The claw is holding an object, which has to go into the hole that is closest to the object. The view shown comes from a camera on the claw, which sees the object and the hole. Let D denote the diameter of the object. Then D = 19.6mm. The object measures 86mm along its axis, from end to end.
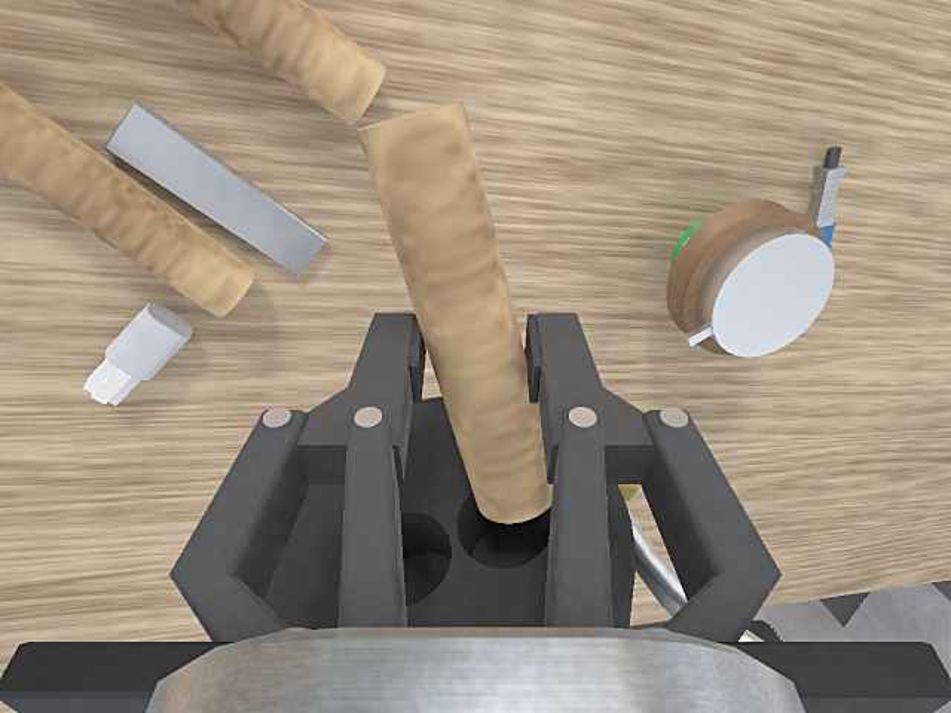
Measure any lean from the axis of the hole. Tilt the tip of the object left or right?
Left
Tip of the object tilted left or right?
Right
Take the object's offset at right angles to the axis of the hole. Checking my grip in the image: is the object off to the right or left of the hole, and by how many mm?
Right, 4 mm
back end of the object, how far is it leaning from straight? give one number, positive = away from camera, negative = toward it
+20°
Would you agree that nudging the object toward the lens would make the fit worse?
No
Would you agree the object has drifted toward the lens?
No
